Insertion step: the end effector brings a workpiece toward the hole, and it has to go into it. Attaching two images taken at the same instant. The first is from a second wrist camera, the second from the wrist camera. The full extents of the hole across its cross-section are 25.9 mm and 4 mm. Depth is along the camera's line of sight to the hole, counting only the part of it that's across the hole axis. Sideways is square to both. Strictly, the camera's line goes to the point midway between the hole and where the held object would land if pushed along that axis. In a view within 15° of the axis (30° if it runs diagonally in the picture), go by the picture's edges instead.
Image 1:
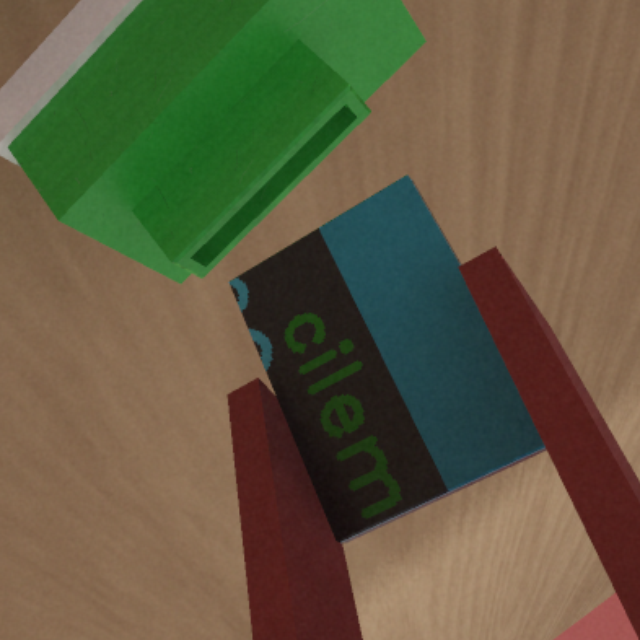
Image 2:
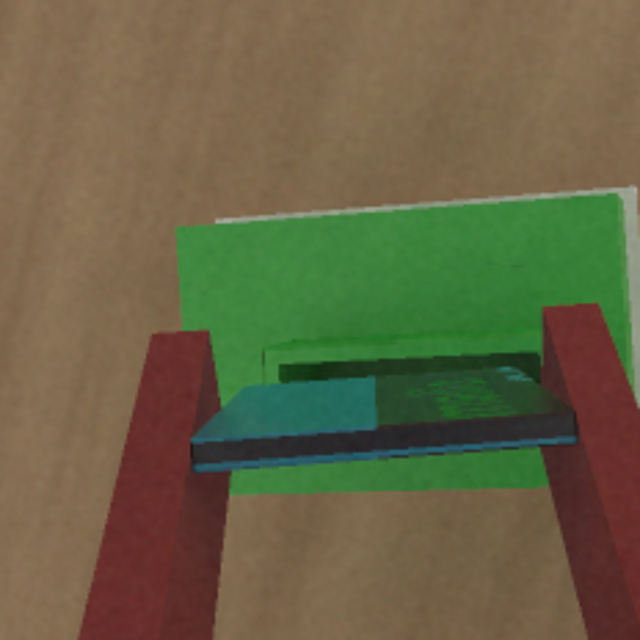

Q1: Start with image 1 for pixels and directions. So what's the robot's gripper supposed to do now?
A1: Swing the workpiece's back end 15° to the right, pivoting on its leading end. Then guide it straight in.
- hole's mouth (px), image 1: (273, 188)
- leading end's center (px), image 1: (317, 232)
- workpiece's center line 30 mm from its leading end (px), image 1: (437, 475)
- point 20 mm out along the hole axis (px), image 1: (379, 303)
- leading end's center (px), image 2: (381, 387)
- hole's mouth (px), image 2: (407, 378)
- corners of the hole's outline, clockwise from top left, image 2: (278, 364), (539, 351), (542, 393), (280, 404)
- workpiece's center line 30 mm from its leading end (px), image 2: (385, 437)
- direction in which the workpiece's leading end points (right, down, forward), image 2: [-0.05, -0.03, 1.00]
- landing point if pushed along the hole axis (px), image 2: (403, 378)
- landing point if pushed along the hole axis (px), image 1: (275, 186)
